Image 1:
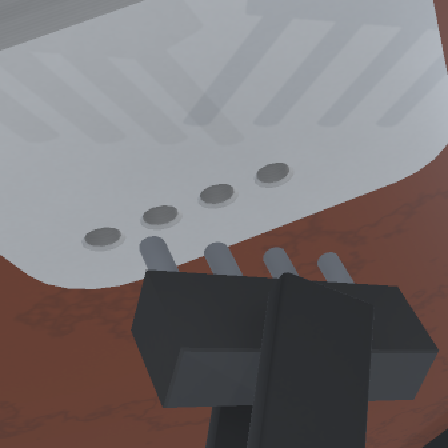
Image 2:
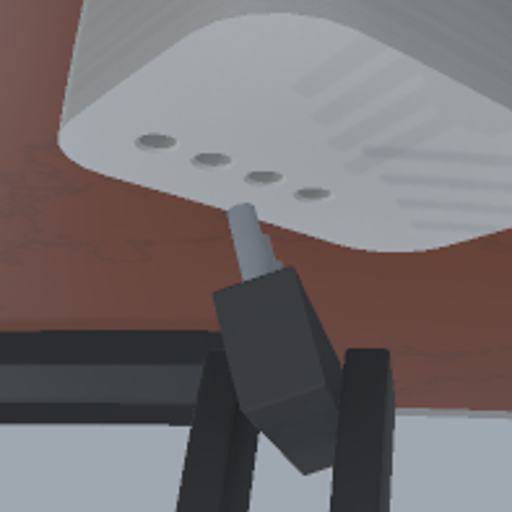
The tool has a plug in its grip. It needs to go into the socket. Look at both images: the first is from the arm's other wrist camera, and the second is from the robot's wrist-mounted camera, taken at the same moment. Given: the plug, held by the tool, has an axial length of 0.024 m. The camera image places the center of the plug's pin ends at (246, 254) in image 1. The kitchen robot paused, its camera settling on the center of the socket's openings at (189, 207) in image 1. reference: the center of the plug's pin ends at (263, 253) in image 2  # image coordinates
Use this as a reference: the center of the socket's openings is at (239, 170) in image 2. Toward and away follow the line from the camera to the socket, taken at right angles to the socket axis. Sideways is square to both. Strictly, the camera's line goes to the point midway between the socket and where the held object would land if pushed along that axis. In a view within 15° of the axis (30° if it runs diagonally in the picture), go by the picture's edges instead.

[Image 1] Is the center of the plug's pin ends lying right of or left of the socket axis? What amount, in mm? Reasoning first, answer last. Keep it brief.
Leading end at (246, 254), socket at (189, 207)
Gap along the axis ≈ 9.6 mm
Pushed straight in, it lands at (223, 195)
Its miss has a component of 35.8 px right
Scale that way ≈ 7.7 px/mm
Offset = 35.8 / 7.7 = 4.6 mm
Answer: 4.6 mm right
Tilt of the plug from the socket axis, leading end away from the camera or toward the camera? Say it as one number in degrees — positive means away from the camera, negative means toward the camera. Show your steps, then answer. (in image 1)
If it were straight, the plug would be seen about 60° from end-on
It's seen about 42° from end-on
Its back end leans 60 - 42 = 18° toward the camera, so its leading end points away from the camera
Answer: +18
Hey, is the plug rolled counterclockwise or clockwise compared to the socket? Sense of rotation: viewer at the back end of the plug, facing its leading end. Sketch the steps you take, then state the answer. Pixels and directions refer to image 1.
Across its leading end, its midline runs from (140, 245) to (336, 261)
Matched to the socket, that would run from (153, 301) to (335, 208)
So it's rolled about 41° clockwise
Answer: Clockwise
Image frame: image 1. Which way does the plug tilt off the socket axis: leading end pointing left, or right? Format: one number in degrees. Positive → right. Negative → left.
-5
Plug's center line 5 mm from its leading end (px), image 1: (258, 277)
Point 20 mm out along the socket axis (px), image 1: (237, 334)
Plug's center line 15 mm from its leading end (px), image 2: (292, 364)
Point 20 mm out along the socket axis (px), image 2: (227, 329)
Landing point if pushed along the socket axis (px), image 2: (269, 181)
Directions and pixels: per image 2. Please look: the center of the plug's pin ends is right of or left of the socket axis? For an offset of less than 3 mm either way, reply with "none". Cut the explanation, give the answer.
Right
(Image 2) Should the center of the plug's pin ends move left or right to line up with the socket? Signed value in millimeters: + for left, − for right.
+3.8
